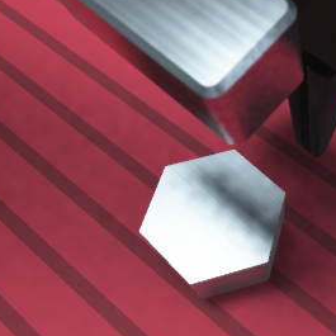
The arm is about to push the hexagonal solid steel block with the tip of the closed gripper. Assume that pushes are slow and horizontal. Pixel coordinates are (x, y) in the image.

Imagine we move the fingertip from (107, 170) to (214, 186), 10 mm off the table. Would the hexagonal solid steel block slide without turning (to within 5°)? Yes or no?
No
